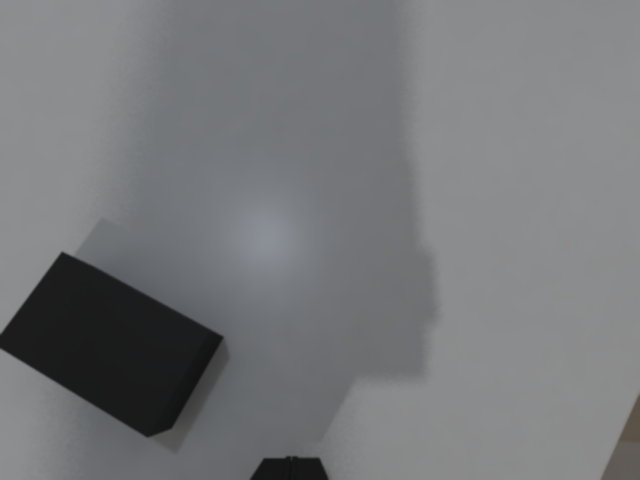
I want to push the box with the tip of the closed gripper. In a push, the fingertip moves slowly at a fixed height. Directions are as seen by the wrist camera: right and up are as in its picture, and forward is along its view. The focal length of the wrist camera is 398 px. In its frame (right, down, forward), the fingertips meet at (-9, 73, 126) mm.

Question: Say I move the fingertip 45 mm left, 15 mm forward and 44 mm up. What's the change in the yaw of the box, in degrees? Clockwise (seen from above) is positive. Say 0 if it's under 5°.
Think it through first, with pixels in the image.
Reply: The push goes from (292, 471) to (168, 322).
In the image, it goes mostly up.
The center of mass is at (116, 340).
The push's line passes right of the center of mass.
Pushing up, right of the center of mass, turns it counterclockwise.
Answer: -21
